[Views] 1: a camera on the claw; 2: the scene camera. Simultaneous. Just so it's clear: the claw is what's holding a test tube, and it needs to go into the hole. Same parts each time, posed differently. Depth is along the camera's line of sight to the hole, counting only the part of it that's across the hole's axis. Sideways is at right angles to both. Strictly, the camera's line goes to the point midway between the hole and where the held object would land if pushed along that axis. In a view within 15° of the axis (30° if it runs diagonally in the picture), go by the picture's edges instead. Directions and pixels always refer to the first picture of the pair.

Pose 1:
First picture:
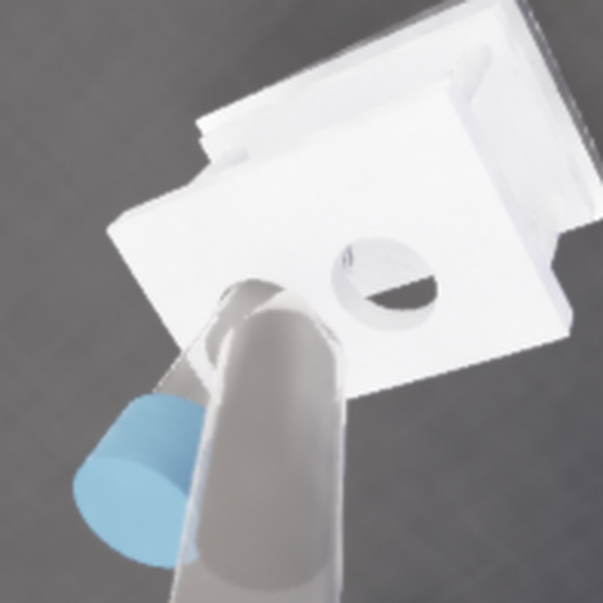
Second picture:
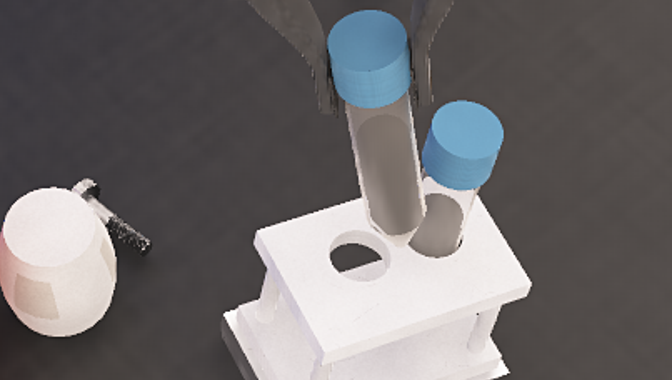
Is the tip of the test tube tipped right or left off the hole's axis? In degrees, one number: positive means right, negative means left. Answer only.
-14
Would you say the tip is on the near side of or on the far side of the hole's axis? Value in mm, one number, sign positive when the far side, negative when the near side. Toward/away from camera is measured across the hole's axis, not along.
-3
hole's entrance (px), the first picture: [383, 285]
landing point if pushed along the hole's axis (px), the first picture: [334, 235]
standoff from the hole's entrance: 19 mm

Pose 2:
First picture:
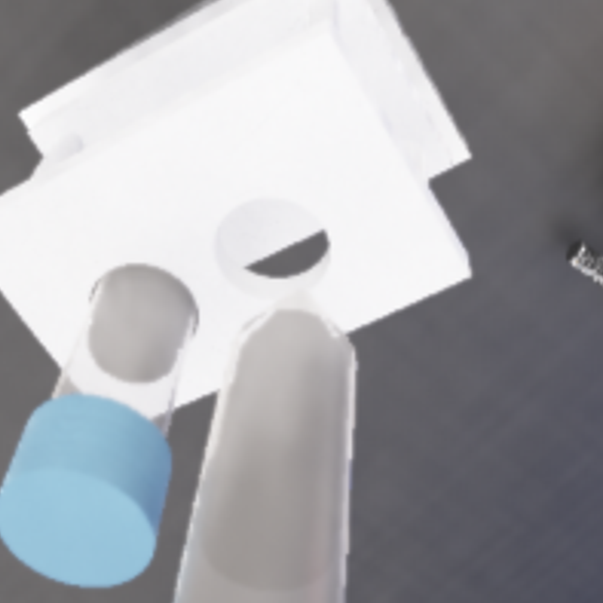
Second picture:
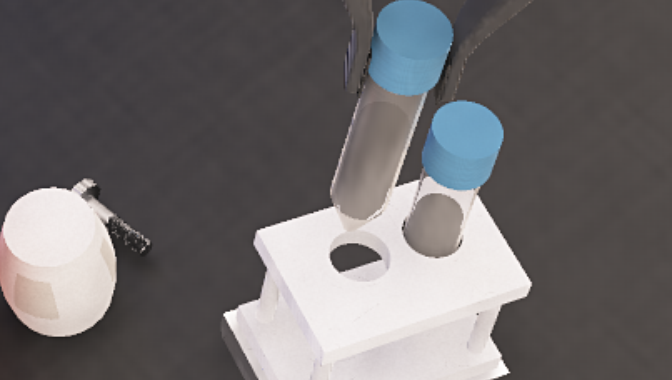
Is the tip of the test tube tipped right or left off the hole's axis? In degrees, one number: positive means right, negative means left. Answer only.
1
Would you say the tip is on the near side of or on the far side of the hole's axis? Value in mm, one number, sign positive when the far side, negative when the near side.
1
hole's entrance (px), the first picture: [272, 250]
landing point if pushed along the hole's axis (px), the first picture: [305, 262]
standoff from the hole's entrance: 10 mm

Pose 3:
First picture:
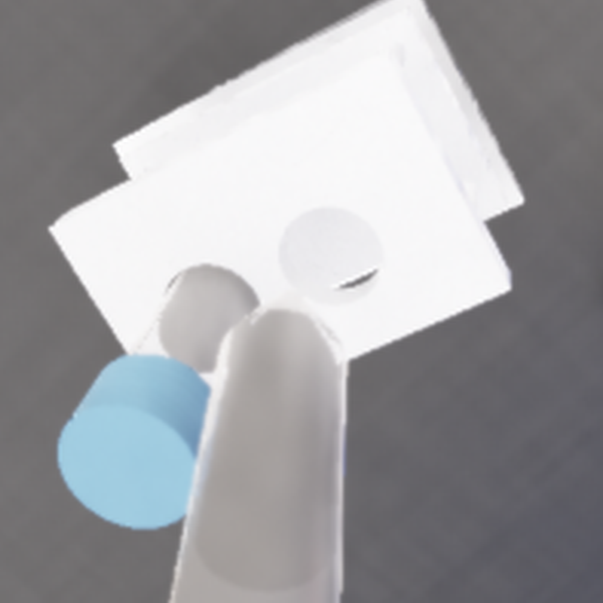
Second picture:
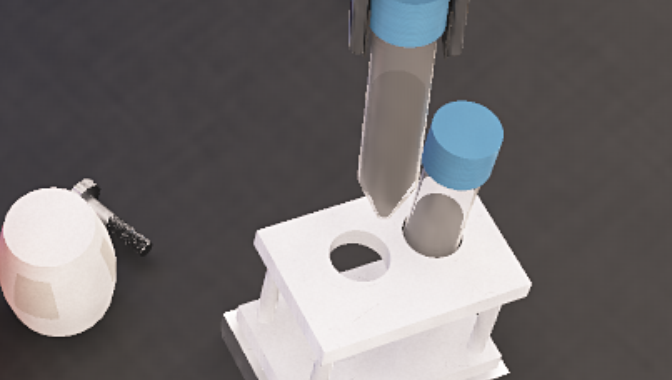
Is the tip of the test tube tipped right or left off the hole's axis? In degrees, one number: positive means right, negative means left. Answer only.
-8
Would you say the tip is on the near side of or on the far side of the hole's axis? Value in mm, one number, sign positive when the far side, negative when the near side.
-3
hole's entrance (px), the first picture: [331, 257]
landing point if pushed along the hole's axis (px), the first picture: [318, 232]
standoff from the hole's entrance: 25 mm

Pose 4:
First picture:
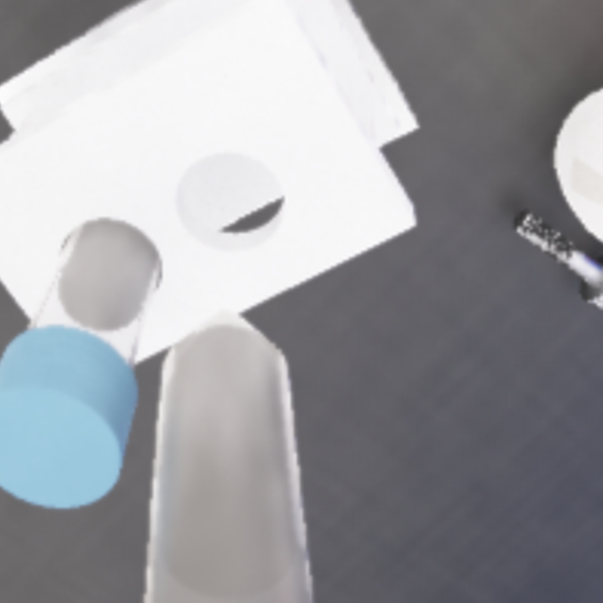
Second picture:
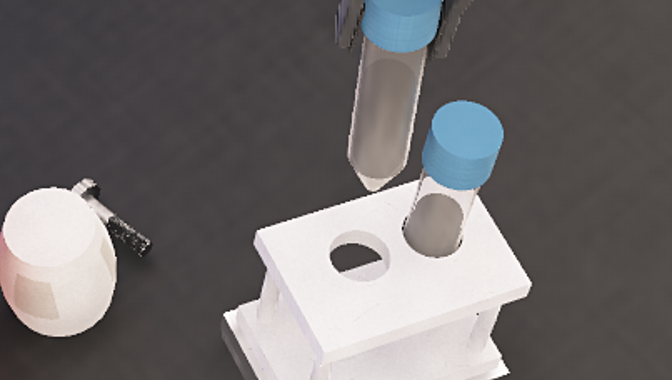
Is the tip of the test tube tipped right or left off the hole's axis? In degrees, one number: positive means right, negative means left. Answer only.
-4
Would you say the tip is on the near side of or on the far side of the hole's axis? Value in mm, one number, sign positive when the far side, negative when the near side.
6
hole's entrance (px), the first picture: [230, 203]
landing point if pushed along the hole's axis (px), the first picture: [238, 242]
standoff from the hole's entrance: 23 mm
